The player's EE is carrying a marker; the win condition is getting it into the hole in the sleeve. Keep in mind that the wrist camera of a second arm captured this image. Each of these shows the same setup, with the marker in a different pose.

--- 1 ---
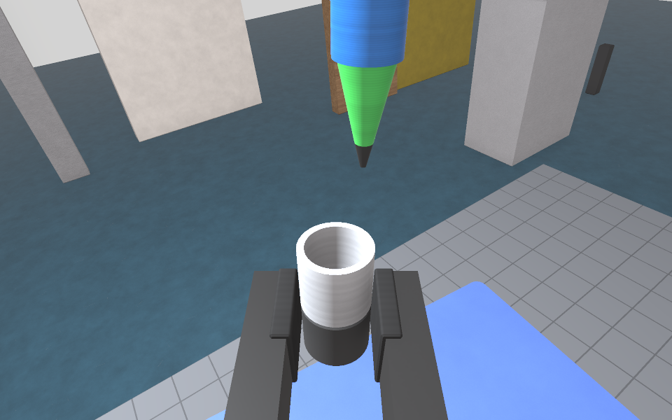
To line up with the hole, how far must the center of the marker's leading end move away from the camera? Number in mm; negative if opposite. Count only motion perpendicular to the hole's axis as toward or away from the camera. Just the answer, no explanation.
-10.1
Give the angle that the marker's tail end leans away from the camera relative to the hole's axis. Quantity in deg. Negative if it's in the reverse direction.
0
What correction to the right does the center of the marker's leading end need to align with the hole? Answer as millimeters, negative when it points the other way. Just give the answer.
-7.4
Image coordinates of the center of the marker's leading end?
(363, 166)

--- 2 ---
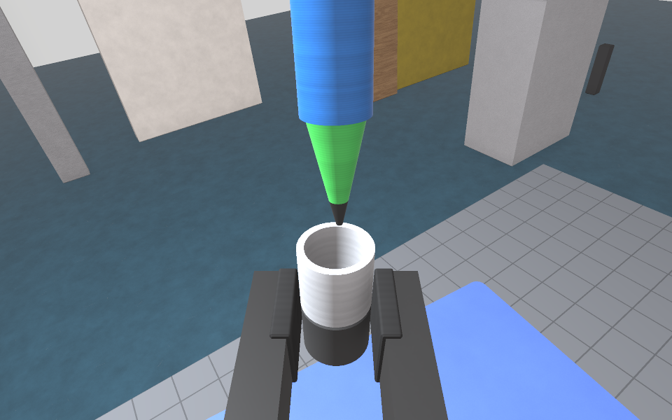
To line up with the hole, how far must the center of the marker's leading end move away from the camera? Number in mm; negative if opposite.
3.3
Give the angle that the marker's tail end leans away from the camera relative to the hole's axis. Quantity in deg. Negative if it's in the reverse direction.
7
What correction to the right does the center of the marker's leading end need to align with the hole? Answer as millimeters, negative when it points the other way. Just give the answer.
-1.1
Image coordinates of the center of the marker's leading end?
(339, 224)

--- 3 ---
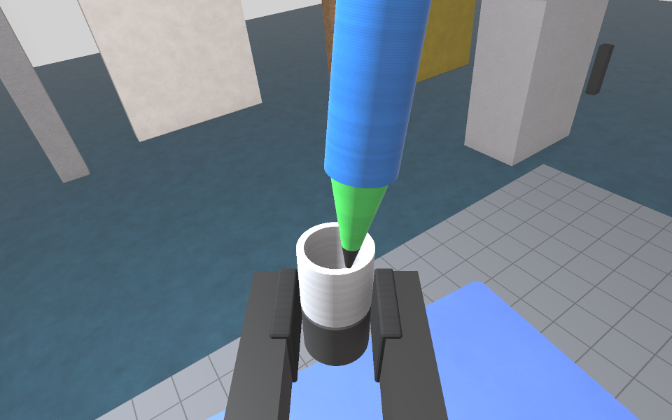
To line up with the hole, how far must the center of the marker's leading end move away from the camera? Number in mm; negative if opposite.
9.0
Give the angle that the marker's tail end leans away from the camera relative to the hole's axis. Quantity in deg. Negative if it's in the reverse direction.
3
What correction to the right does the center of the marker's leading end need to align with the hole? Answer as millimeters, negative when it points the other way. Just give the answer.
-3.6
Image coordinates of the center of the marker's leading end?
(348, 266)

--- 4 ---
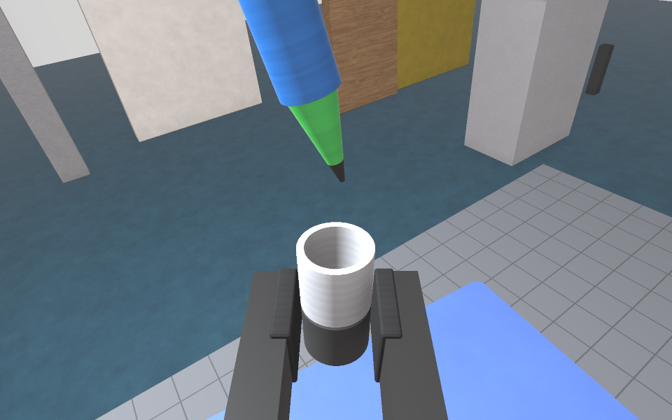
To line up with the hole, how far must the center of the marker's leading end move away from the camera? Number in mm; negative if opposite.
-16.5
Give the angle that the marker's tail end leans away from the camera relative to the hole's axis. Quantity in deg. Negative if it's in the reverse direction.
-1
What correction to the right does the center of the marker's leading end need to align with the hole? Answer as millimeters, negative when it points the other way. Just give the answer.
-2.0
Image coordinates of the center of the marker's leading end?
(342, 180)

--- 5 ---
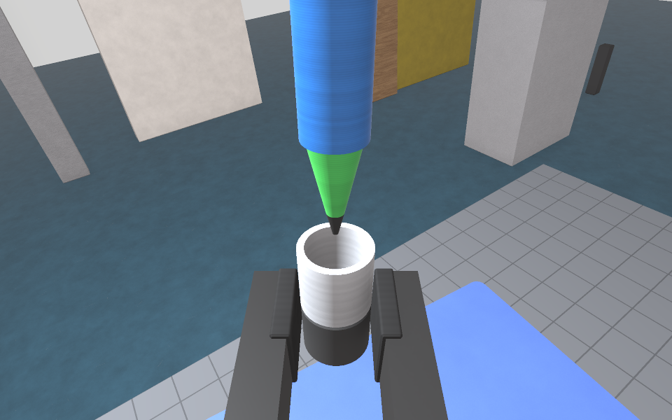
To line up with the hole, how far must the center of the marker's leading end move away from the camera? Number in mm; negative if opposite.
0.0
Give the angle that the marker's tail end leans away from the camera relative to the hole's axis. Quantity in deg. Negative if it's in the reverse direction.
0
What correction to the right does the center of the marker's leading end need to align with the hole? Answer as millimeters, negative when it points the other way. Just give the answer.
0.0
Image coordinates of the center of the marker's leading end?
(335, 233)

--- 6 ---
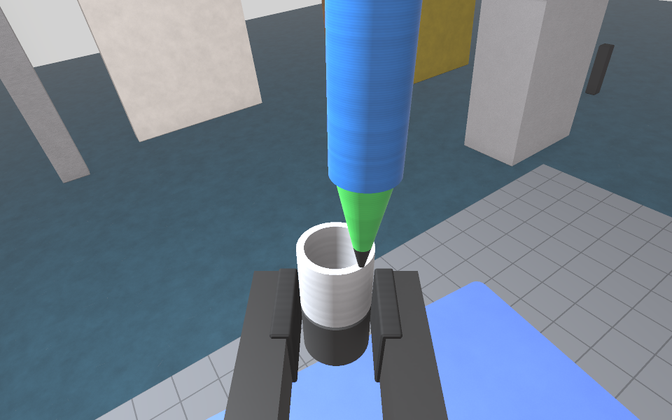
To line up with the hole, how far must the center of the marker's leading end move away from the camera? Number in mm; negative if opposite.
7.9
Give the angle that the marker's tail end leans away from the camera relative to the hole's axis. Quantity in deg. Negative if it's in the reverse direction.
0
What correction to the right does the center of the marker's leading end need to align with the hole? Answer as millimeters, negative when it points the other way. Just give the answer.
-7.4
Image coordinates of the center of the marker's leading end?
(361, 265)

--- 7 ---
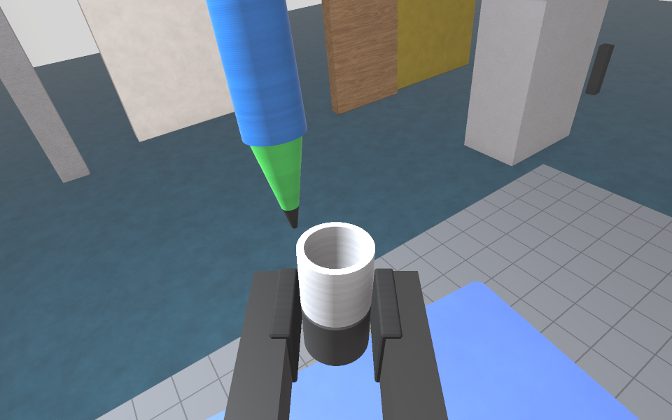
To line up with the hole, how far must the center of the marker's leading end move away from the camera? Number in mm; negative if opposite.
-7.0
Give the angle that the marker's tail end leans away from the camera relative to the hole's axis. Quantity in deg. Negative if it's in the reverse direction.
5
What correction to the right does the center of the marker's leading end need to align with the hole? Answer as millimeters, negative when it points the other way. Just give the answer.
11.8
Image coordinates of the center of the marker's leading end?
(294, 227)

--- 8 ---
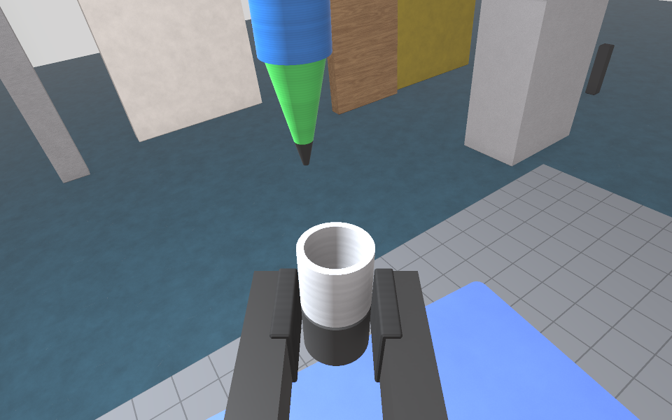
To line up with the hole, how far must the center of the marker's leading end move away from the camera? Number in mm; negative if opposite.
-8.8
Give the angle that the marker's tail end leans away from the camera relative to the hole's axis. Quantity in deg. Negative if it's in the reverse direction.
-2
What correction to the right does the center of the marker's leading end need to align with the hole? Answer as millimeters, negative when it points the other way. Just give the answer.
7.5
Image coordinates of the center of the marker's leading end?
(306, 164)
